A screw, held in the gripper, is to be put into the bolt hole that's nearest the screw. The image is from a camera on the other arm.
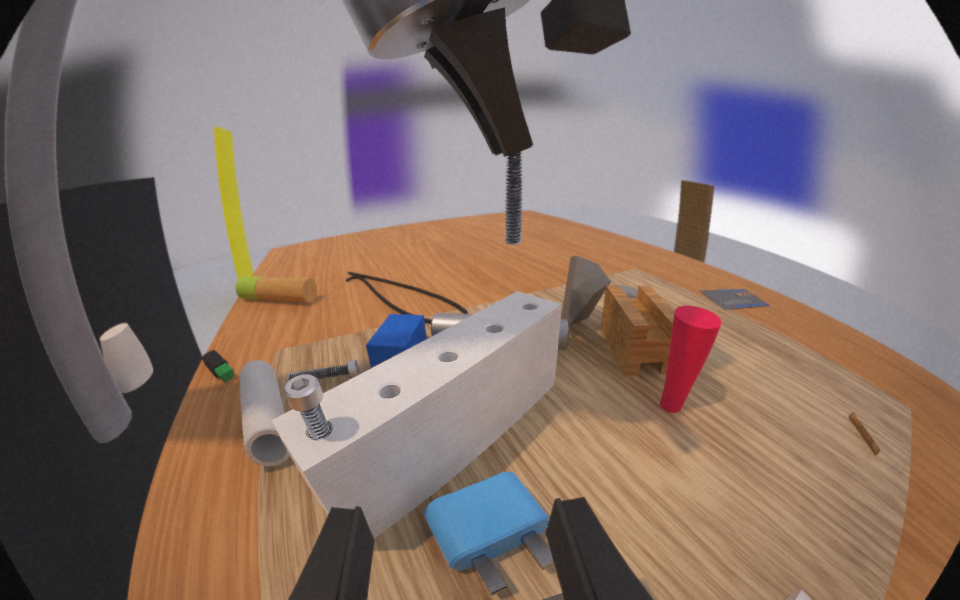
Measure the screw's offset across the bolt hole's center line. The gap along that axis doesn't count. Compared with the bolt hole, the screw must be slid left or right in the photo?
Left
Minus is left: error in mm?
9.6 mm
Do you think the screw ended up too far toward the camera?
No
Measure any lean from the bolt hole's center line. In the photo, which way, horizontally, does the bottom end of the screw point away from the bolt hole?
Left
